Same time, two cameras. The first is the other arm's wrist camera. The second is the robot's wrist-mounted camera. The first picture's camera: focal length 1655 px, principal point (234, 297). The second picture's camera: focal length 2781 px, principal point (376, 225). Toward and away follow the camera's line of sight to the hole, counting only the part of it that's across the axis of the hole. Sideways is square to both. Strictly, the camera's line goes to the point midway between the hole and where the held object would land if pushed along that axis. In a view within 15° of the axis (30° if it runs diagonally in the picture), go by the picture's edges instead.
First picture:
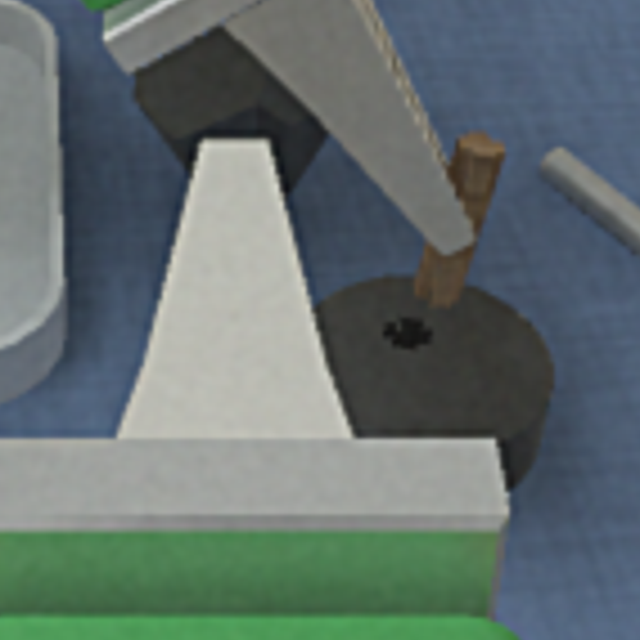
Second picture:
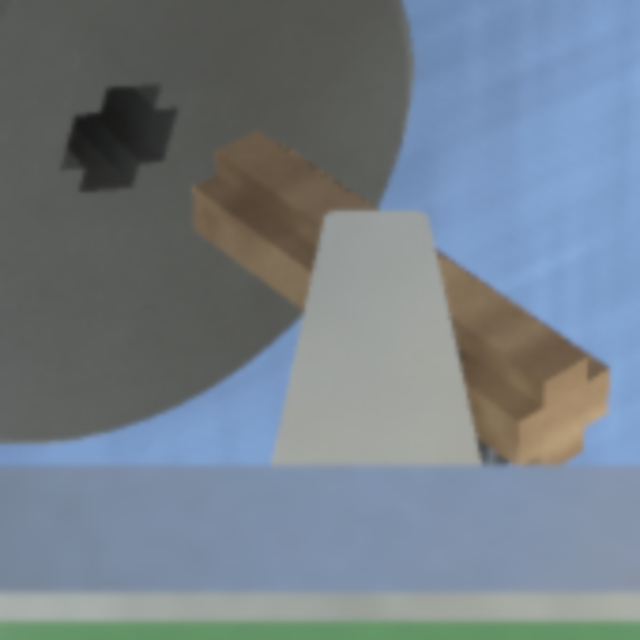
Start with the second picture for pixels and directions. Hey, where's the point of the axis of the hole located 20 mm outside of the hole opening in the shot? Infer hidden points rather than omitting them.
(277, 306)
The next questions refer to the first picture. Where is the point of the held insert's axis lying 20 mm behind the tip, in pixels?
(465, 198)
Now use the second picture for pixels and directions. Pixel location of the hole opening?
(119, 138)
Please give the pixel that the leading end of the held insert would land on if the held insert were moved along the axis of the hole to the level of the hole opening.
(170, 116)
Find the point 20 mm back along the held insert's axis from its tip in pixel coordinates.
(444, 332)
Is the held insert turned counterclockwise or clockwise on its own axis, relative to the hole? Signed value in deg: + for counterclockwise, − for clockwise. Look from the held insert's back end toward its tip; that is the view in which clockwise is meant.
+17
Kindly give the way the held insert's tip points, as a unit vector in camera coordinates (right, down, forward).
[-0.66, -0.45, 0.60]
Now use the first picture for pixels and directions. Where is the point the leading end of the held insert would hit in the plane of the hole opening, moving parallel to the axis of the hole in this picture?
(429, 332)
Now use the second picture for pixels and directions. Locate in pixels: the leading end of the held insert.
(238, 186)
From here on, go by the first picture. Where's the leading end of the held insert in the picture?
(435, 293)
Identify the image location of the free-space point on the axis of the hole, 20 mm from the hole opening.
(420, 244)
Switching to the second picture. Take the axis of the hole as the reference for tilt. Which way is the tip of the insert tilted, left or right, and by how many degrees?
Left, 8 degrees
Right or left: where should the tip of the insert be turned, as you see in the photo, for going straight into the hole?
right
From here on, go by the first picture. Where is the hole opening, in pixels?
(407, 333)
